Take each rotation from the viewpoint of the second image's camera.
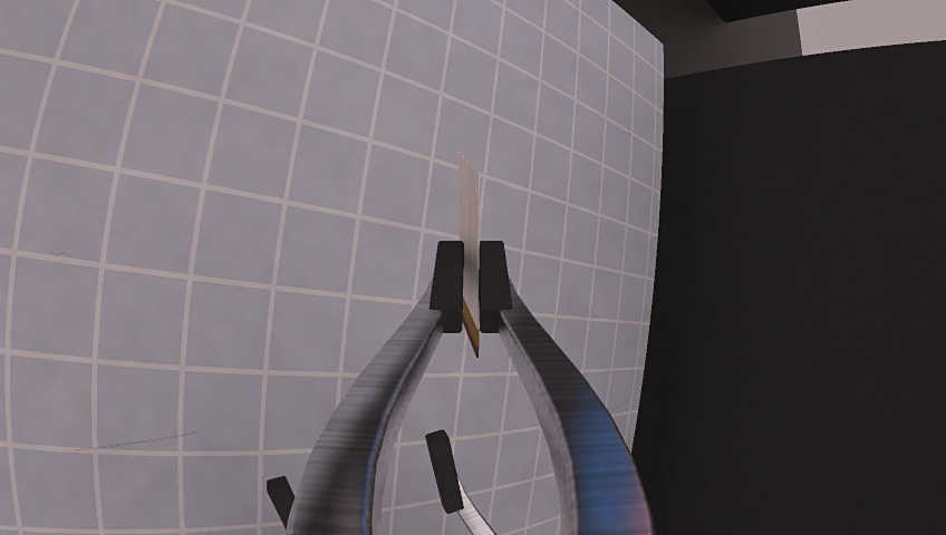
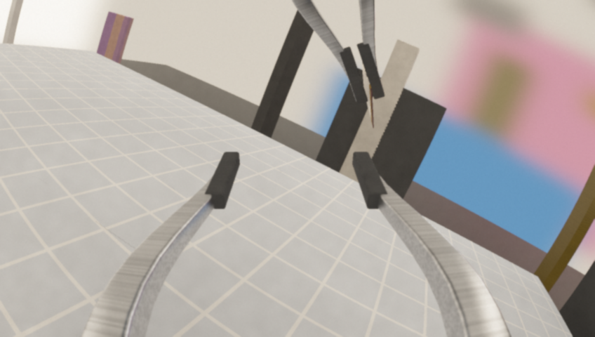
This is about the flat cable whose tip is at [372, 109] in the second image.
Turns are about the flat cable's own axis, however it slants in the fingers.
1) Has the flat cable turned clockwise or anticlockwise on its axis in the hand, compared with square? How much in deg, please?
Clockwise, 13°
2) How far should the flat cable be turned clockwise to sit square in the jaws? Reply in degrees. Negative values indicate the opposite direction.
-13
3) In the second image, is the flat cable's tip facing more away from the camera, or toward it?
Toward
